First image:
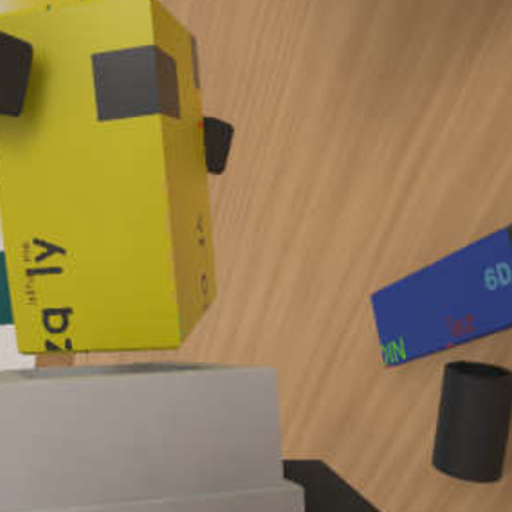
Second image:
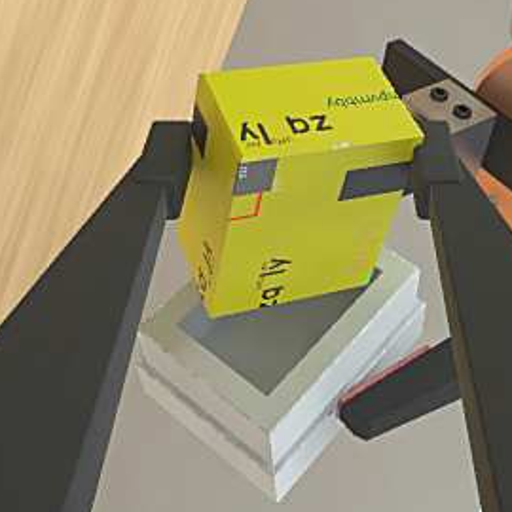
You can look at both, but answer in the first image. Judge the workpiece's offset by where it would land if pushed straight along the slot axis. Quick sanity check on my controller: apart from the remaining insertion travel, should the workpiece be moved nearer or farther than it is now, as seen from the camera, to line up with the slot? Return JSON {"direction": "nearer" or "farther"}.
{"direction": "farther"}
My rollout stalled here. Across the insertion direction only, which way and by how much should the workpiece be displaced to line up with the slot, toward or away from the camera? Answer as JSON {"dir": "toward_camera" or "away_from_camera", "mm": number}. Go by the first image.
{"dir": "away_from_camera", "mm": 1.4}
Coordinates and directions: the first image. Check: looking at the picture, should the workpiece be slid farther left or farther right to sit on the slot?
Farther left
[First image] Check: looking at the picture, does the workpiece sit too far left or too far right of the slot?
Too far right
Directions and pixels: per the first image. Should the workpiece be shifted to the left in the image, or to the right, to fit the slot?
It should be shifted to the left.
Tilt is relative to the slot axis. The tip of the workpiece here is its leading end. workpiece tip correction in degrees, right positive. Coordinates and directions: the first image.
-3
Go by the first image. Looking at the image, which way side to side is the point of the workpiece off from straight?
Right
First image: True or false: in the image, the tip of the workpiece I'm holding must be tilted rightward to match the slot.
False
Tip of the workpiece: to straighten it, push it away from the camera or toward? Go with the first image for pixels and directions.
Toward
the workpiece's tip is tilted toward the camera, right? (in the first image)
no
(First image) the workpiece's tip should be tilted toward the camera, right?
yes
